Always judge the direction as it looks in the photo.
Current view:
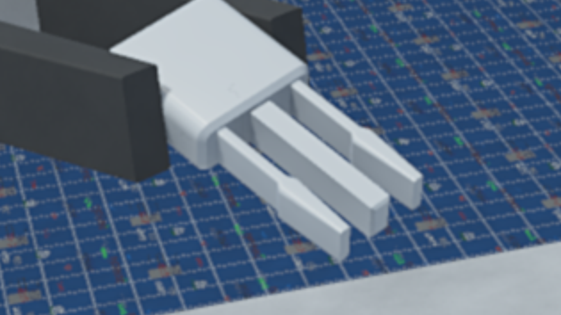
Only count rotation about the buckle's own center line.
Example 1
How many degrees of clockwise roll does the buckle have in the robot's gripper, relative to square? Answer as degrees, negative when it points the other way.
-13

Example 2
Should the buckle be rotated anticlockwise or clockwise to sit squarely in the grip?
Clockwise
